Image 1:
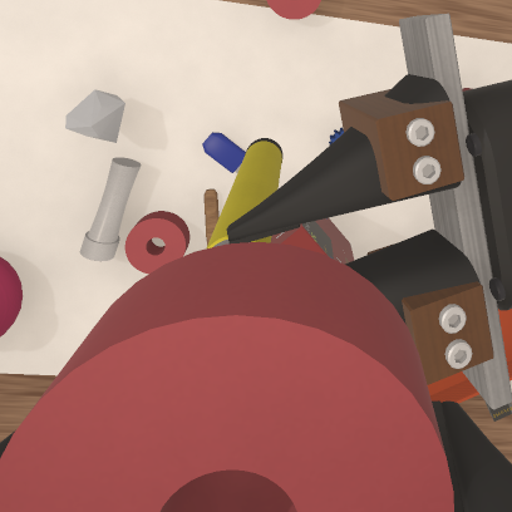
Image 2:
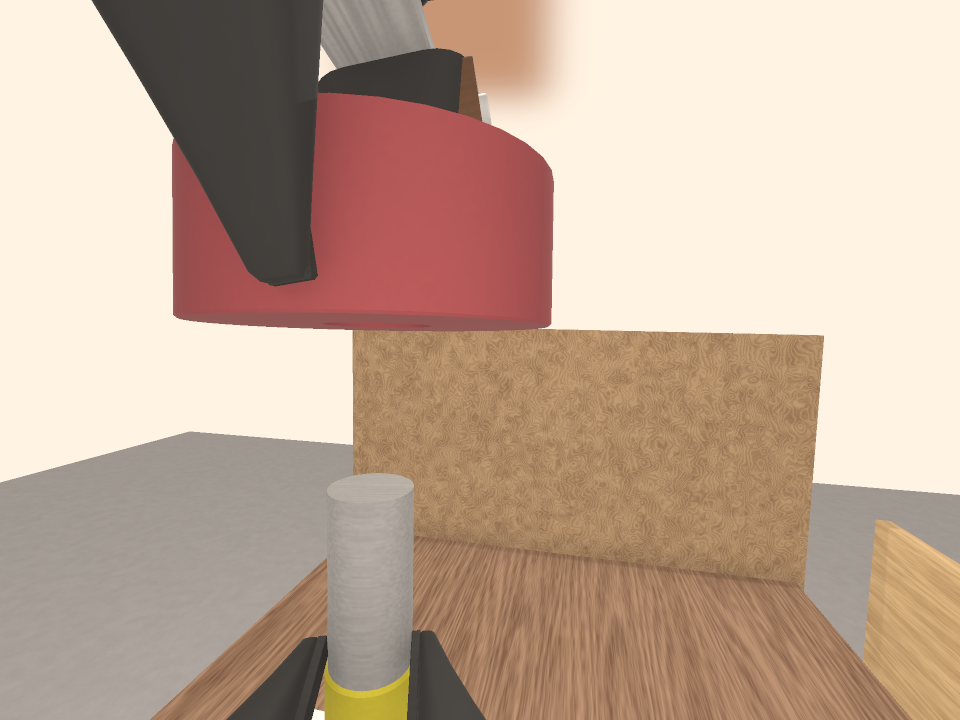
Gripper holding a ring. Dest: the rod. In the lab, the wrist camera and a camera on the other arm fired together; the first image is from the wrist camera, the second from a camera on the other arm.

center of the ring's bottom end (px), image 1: (251, 412)
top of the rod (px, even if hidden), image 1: (214, 338)
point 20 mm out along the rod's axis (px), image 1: (193, 418)
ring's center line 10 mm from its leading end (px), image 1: (239, 473)
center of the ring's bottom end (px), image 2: (378, 325)
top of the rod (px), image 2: (371, 486)
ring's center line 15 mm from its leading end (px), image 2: (379, 211)
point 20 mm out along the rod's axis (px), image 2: (371, 358)
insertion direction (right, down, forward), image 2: [-0.02, 1.00, 0.08]
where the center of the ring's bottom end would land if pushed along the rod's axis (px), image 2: (378, 509)
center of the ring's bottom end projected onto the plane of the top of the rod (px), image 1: (264, 313)
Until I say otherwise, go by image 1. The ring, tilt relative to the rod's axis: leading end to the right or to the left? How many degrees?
right, 2.6°
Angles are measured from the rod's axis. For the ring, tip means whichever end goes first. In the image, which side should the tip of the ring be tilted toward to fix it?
Left
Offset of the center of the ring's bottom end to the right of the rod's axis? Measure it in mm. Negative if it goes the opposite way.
7
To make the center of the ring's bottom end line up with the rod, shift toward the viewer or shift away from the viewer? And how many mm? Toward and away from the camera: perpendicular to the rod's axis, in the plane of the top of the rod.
away, 5 mm
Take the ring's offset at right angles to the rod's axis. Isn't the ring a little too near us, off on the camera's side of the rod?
Yes
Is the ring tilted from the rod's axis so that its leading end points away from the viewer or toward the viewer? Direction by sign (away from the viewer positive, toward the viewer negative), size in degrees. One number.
-1.2
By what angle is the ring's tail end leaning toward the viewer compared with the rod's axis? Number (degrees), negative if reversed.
-1.2
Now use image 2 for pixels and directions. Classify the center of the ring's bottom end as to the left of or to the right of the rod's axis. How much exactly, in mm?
right, 1 mm
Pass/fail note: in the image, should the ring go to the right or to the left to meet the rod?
To the left
